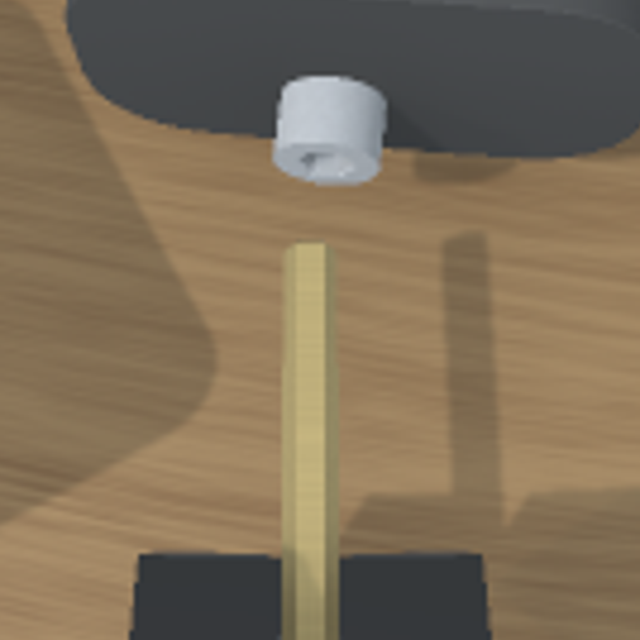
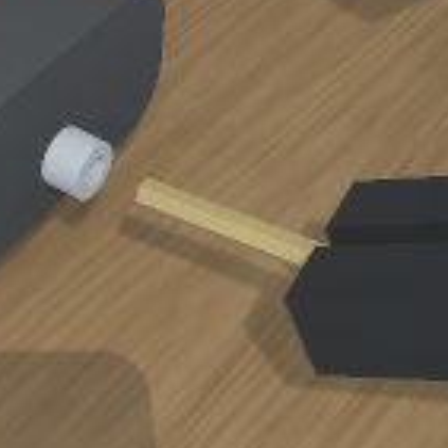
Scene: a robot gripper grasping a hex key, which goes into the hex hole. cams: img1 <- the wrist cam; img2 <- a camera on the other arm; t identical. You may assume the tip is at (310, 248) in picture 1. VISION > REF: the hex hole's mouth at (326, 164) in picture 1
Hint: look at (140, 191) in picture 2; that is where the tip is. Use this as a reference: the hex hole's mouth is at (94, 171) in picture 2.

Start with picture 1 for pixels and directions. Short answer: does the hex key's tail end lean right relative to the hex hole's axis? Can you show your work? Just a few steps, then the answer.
Tip at (310, 248)
30 mm back along its center line: (310, 569)
If it were straight, that would be at (269, 568)
The difference has a component of 40.4 px right
At about 11.86 px/mm, that's 40.4 / 11.86 = 3.4 mm
Its tail end leans asin(3.4 / 30) = 7° that way, so its tip points left
So: yes
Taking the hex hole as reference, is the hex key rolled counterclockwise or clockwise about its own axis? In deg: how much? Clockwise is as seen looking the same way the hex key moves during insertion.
Can't tell exactly from this view: probably between 9 deg clockwise and 24 deg counterclockwise. A closer look or another angle would help.
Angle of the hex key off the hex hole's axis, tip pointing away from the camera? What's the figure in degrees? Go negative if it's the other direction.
2
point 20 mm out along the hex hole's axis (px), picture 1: (301, 364)
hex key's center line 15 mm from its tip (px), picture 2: (227, 224)
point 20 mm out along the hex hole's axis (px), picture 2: (199, 225)
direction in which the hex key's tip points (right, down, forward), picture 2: [-0.88, -0.33, 0.35]
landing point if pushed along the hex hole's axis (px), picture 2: (93, 166)
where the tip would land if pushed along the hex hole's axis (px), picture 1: (321, 157)
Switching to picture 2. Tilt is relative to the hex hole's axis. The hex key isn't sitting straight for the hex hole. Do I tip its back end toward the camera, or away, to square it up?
Toward
